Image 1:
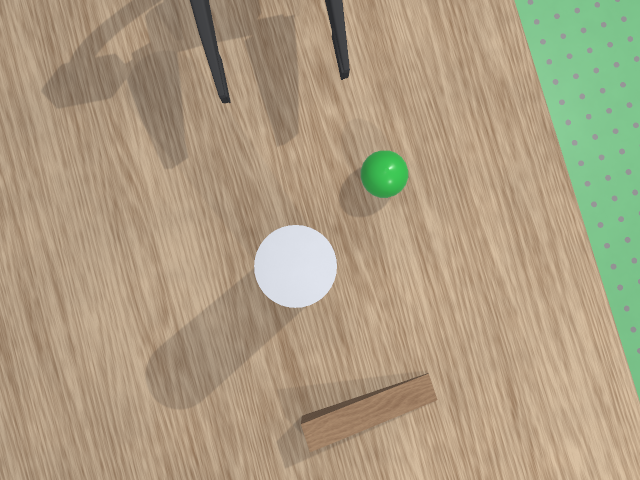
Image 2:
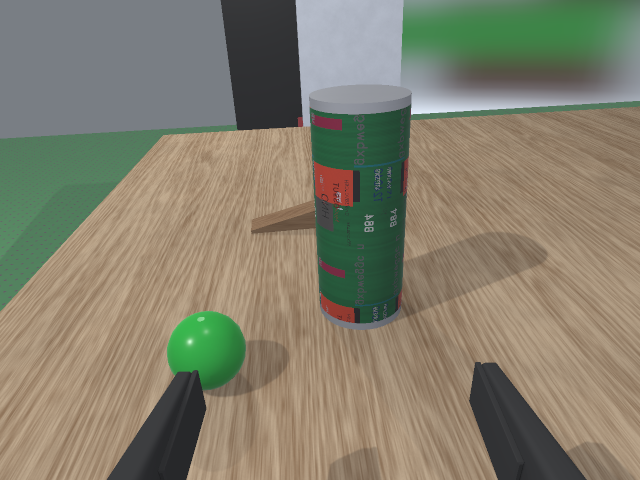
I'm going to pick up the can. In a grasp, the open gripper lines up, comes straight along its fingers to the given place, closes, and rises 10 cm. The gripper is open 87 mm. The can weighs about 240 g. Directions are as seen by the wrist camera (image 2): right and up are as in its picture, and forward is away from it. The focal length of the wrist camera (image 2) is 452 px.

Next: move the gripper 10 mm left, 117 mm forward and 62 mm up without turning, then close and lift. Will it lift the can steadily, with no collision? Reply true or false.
false

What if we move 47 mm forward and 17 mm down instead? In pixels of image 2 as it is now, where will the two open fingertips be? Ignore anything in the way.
(231, 393) and (434, 387)

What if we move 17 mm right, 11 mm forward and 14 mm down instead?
(260, 417) and (511, 410)

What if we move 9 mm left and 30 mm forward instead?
(200, 363) and (423, 357)

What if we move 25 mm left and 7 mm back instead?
(117, 396) and (398, 388)

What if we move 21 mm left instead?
(138, 388) and (406, 381)

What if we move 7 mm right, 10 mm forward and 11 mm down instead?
(230, 410) and (482, 404)

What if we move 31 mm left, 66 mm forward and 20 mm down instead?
(173, 384) and (358, 379)
